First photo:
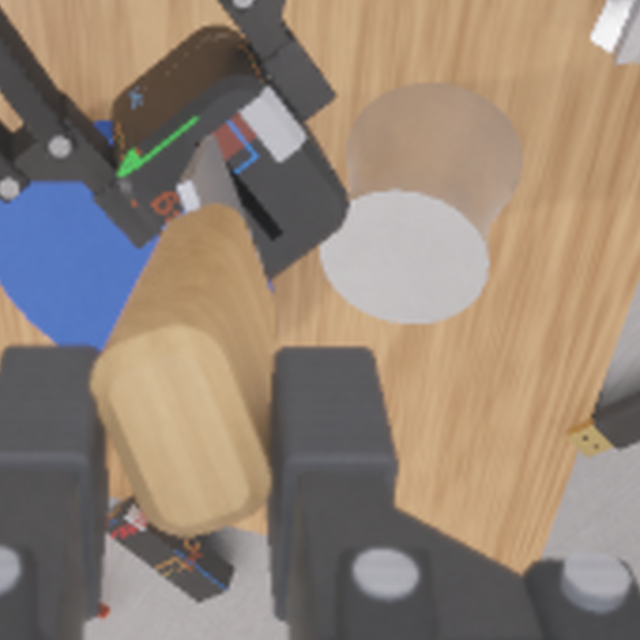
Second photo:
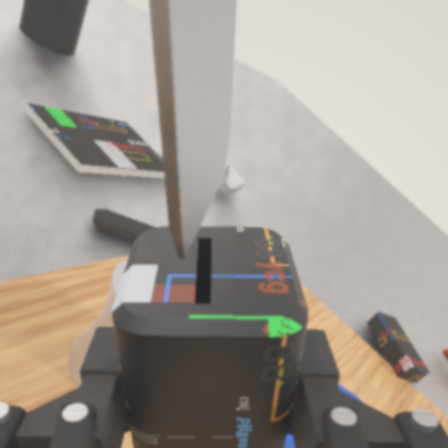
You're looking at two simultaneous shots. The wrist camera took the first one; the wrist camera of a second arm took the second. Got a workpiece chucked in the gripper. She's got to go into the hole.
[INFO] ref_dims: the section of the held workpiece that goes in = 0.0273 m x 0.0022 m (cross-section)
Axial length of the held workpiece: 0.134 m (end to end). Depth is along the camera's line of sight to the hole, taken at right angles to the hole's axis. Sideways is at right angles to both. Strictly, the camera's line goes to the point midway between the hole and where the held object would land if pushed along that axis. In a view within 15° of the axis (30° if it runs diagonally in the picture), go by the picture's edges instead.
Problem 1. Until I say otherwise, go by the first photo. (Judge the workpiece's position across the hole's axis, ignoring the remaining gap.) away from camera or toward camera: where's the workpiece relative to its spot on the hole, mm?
toward camera, 5.0 mm

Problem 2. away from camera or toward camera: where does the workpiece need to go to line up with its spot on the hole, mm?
away from camera, 5.0 mm

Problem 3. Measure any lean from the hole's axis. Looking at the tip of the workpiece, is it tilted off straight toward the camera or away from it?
Away

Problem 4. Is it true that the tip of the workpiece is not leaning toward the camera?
Yes

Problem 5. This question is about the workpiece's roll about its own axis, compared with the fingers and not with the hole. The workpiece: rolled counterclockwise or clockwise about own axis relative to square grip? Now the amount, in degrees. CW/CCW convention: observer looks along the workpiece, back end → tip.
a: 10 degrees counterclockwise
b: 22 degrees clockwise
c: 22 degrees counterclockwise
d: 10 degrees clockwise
c

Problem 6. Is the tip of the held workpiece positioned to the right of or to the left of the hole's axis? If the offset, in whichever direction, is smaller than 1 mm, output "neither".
left

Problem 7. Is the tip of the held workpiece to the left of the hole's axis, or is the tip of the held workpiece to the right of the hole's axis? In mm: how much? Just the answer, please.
left, 1.4 mm

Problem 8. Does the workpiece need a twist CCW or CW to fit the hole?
It needs a 16° twist CCW.

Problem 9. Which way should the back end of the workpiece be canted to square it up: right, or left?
It should be canted right.
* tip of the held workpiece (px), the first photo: x=235, y=196
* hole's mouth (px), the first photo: x=240, y=190
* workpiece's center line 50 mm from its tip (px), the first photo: x=223, y=248
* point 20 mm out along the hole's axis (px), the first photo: x=254, y=228
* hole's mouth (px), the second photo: x=204, y=266
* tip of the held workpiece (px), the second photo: x=202, y=214
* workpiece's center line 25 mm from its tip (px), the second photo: x=201, y=65
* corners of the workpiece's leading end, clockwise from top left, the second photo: x=218, y=176, x=223, y=177, x=184, y=259, x=178, y=257
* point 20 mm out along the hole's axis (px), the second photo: x=204, y=169
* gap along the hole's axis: 13.5 mm
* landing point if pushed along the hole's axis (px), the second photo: x=202, y=279
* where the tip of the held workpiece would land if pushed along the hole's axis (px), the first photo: x=226, y=171

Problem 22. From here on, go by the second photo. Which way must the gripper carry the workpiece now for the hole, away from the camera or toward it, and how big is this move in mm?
Away from the camera, 5.2 mm.

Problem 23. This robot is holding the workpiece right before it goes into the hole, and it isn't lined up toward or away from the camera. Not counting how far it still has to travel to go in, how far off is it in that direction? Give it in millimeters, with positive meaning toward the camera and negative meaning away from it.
+5.2 mm
